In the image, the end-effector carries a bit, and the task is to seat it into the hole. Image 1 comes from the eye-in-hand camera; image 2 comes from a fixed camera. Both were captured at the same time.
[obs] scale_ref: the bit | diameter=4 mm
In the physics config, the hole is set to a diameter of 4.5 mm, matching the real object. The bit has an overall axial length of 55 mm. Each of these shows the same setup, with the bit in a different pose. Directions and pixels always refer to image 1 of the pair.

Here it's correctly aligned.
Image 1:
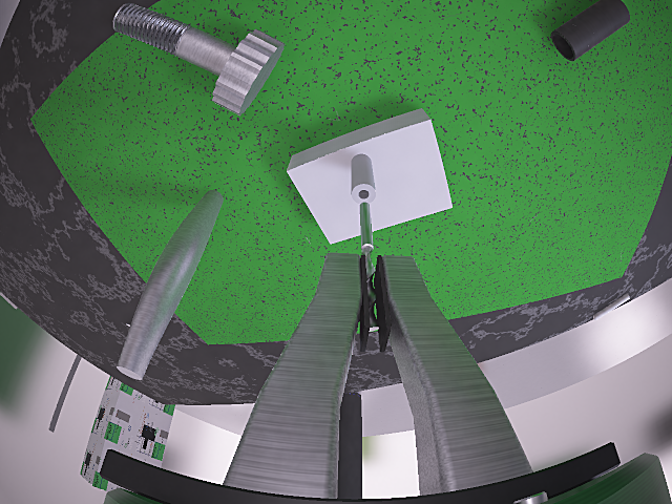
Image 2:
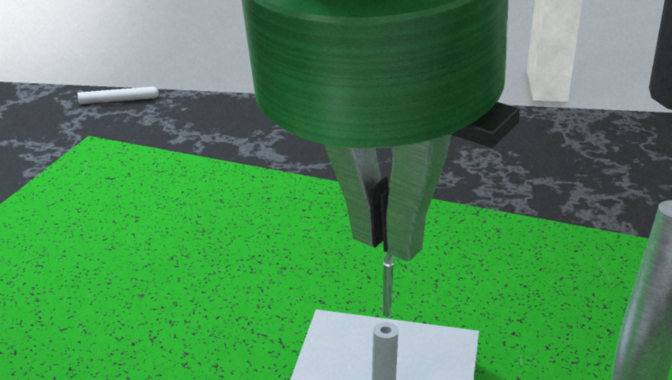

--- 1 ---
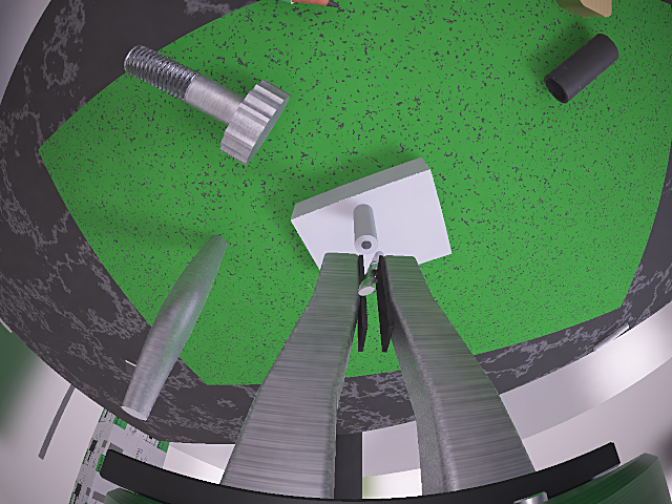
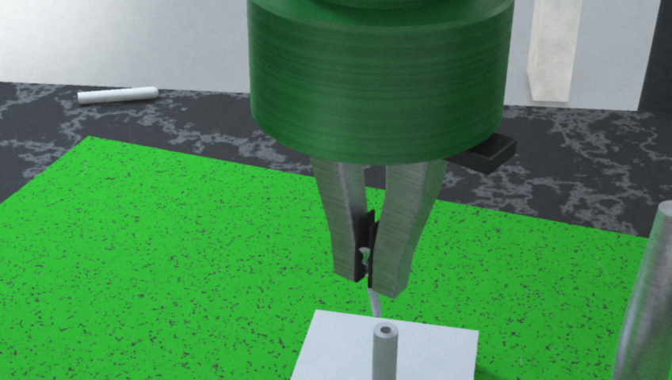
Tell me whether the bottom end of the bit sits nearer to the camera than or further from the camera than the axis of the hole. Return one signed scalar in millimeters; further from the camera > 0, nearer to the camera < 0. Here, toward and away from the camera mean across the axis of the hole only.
2.3

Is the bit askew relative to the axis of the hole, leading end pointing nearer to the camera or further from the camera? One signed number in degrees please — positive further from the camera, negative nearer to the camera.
29

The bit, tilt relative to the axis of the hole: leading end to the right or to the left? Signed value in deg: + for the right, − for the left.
5
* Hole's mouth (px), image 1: (366,245)
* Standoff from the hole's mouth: 5.5 mm

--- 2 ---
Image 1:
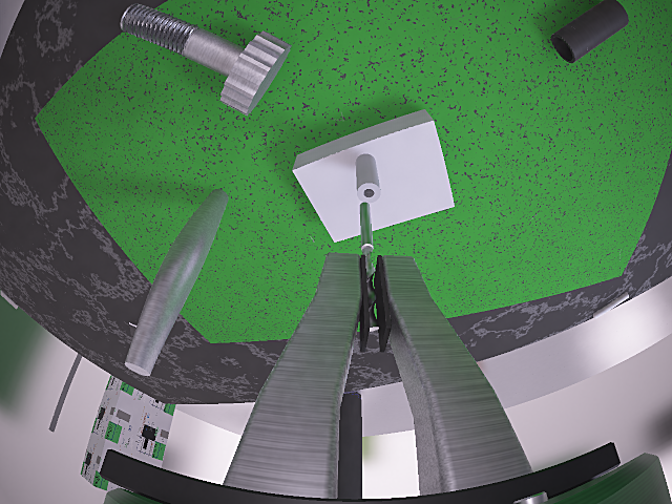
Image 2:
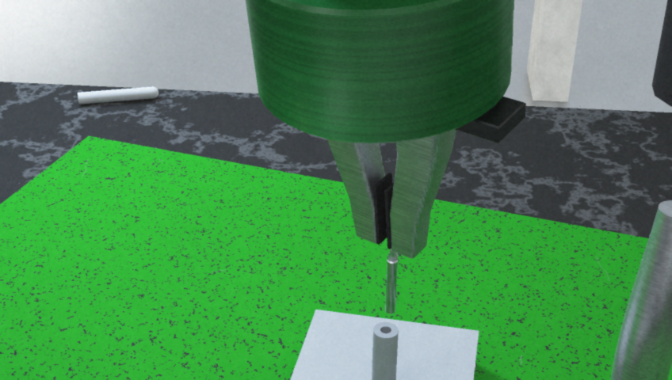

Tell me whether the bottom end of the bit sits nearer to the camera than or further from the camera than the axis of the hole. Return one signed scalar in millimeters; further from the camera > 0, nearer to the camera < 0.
-1.5

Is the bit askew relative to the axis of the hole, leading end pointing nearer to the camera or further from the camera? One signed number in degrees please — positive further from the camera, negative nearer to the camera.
0

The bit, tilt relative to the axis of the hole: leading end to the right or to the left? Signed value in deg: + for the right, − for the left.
0
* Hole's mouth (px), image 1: (368,193)
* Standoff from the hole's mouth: 11.1 mm
